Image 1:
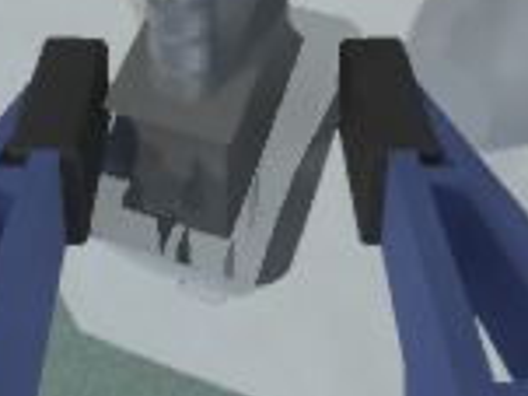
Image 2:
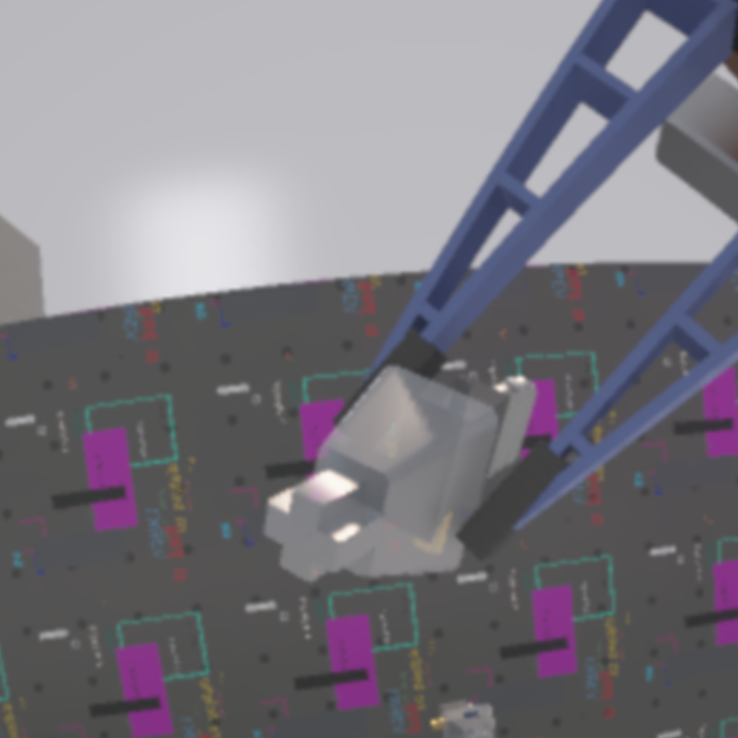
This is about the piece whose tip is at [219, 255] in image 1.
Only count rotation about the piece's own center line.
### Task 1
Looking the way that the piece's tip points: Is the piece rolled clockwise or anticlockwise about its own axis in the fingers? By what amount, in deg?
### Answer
18.7° clockwise
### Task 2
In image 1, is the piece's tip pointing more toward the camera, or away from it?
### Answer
Away
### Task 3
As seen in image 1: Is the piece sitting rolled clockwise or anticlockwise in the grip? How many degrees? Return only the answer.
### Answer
18.7° clockwise
